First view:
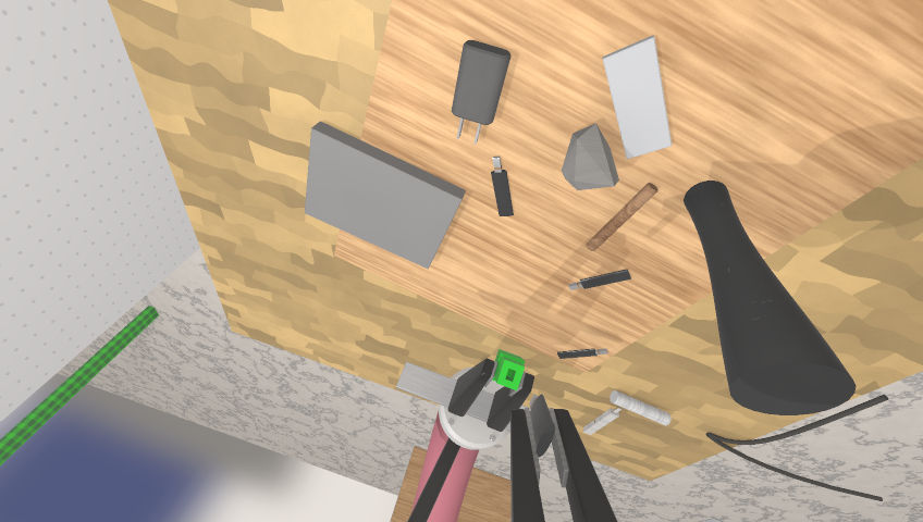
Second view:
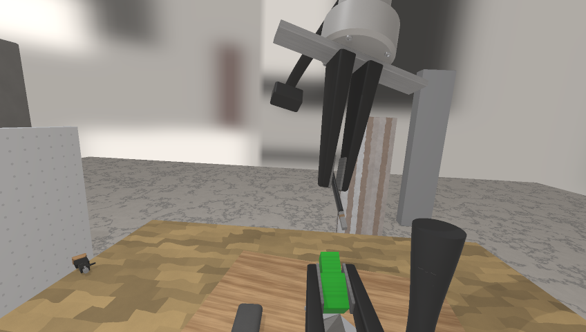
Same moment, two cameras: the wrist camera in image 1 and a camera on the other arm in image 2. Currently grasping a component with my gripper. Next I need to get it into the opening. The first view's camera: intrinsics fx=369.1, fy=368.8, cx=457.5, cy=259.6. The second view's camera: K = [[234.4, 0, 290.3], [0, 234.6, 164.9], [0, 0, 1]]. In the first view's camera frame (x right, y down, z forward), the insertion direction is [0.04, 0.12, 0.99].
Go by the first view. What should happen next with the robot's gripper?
Tilt the component's back end 5° to the right, pivoting on its tip. Roll it 7° anticlockwise, as seen from its back end. Shift the component 10 mm to the left and 9 mm toward the top of the picture. Then push it straight in.

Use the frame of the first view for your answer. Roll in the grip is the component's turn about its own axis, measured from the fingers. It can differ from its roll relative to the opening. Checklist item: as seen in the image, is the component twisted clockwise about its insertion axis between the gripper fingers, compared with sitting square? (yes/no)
Yes

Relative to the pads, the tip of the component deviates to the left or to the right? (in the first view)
right
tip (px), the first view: (534, 400)
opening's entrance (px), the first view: (510, 375)
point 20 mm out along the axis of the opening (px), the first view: (515, 383)
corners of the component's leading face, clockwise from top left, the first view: (533, 393), (540, 397), (535, 406), (529, 403)
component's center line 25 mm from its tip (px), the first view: (539, 416)
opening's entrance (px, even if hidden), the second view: (328, 255)
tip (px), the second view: (344, 228)
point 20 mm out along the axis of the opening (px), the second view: (325, 226)
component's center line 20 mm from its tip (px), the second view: (338, 202)
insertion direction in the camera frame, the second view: [0.00, 0.77, -0.64]
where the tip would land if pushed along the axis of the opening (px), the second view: (348, 252)
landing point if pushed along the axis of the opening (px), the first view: (529, 392)

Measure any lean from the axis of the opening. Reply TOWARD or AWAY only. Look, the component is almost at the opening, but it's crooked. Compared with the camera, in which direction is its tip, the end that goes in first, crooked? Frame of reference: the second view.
AWAY

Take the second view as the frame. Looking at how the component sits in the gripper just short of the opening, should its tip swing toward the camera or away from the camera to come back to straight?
Its tip should swing 3° toward the camera.

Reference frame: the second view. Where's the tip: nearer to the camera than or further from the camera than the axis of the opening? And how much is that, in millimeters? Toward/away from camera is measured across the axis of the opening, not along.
2 mm nearer

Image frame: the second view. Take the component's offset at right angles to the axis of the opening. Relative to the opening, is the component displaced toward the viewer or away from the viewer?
Toward the viewer
